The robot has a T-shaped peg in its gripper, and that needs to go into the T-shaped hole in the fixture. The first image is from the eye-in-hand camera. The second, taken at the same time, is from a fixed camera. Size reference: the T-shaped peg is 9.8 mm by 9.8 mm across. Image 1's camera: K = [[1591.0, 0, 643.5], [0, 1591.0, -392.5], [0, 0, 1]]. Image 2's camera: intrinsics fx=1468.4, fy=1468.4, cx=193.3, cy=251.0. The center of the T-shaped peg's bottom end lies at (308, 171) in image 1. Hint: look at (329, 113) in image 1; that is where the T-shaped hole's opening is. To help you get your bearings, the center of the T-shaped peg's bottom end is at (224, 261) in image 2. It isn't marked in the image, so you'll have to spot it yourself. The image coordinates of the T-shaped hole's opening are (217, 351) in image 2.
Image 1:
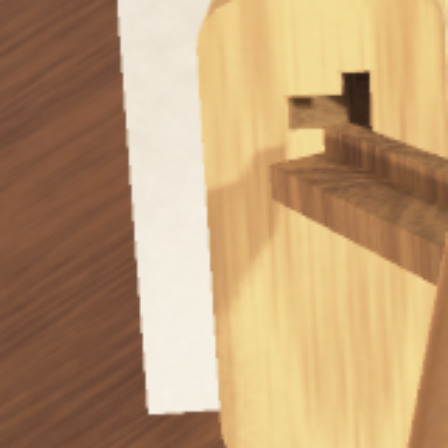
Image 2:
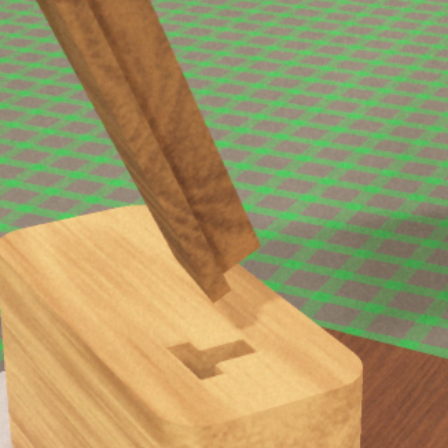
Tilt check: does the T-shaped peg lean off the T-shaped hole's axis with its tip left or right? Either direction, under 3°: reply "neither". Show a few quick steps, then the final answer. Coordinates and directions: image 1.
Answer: Tip at (308, 171)
30 mm back along its center line: (416, 220)
If it were straight, that would be at (277, 334)
The difference has a component of 116.6 px right
At about 9.89 px/mm, that's 116.6 / 9.89 = 11.8 mm
Its tail end leans asin(11.8 / 30) = 23° that way, so its tip points left
=> left
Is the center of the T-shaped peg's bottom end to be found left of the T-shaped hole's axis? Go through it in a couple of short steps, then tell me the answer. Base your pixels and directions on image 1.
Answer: Tip at (308, 171), T-shaped hole at (329, 113)
Gap along the axis ≈ 13.3 mm
Pushed straight in, it lands at (319, 114)
Its miss has a component of 9.4 px left
Scale that way ≈ 7.96 px/mm
Offset = 9.4 / 7.96 = 1.2 mm
=> yes
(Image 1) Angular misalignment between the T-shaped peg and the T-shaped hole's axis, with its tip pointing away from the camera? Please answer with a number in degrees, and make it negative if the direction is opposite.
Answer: 24
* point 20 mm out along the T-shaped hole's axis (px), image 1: (313, 202)
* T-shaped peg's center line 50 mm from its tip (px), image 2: (97, 3)
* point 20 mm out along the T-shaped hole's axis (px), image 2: (216, 217)
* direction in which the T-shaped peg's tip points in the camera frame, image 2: [0.29, 0.55, 0.78]
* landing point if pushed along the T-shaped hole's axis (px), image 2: (225, 349)
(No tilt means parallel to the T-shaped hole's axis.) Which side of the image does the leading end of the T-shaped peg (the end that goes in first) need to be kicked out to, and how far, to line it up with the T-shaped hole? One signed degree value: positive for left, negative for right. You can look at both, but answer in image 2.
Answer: 16°
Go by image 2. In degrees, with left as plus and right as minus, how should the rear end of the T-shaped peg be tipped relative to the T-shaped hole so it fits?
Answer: -16°
